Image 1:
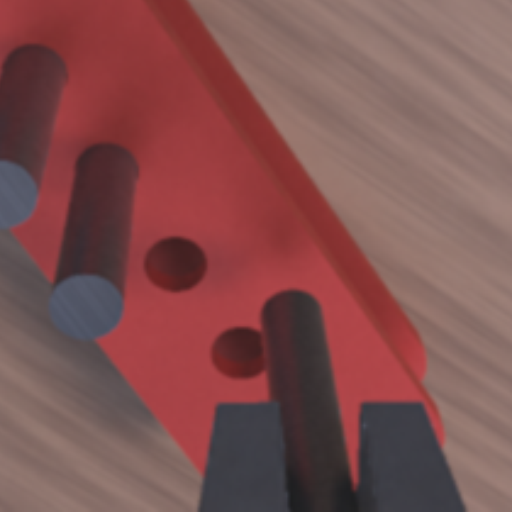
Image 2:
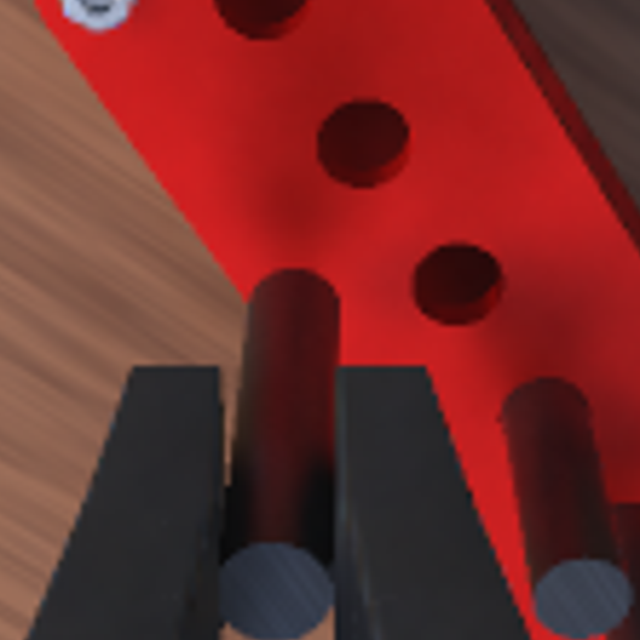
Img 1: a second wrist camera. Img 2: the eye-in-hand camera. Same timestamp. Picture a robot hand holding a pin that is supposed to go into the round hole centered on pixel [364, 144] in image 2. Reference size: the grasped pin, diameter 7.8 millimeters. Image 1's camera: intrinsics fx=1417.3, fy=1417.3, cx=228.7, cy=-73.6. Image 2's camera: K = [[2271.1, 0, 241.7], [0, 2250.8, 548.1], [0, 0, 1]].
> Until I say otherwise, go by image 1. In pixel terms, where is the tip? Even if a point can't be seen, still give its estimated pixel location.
[291, 316]

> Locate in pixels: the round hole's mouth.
[241, 353]

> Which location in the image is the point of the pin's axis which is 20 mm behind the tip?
[307, 427]

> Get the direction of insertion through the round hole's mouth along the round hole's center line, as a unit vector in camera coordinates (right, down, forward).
[-0.01, -0.31, 0.95]

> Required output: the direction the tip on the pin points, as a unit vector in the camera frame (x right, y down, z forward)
[-0.05, -0.35, 0.94]

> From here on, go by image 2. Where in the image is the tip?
[294, 310]

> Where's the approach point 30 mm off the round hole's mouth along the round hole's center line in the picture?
[376, 300]

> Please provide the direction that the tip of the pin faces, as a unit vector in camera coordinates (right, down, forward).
[0.05, -0.50, 0.87]

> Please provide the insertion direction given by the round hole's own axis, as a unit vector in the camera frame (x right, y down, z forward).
[0.01, -0.54, 0.84]

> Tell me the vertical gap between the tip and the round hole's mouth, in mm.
8.9 mm

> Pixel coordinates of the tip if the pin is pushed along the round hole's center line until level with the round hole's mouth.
[293, 265]

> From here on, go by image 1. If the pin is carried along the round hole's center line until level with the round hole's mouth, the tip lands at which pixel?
[287, 276]

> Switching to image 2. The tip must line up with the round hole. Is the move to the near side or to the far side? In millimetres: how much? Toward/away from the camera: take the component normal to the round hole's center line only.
Near side, 11.0 mm

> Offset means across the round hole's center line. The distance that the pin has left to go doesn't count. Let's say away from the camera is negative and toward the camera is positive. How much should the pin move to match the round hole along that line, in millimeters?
+11.0 mm

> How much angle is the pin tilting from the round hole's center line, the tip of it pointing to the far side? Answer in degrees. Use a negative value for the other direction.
3

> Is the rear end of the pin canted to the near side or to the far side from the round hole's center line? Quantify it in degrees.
Near side, 3°

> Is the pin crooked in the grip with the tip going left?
No

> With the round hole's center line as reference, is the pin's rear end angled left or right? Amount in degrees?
Left, 2°

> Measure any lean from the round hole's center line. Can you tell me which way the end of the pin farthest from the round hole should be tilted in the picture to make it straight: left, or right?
Right

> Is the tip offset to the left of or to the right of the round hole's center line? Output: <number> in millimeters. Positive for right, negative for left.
-6.5

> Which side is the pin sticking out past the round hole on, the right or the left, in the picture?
left
